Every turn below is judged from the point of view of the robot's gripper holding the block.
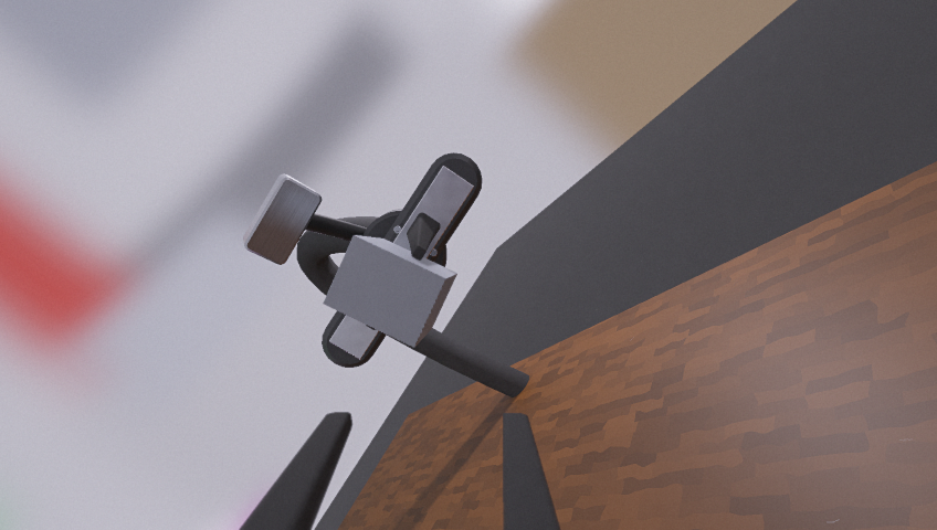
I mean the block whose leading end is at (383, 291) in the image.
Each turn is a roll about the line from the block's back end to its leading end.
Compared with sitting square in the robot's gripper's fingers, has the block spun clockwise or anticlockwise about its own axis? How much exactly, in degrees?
clockwise, 9°

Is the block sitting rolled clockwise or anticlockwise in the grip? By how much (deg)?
clockwise, 9°
